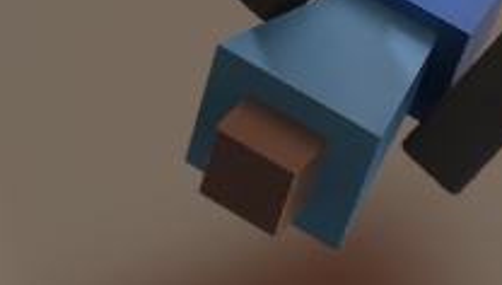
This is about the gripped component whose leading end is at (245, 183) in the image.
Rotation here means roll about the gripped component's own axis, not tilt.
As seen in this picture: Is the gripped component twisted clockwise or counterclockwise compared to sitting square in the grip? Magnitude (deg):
15 deg counterclockwise
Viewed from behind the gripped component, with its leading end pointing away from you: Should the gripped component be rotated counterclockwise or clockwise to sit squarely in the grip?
Counterclockwise
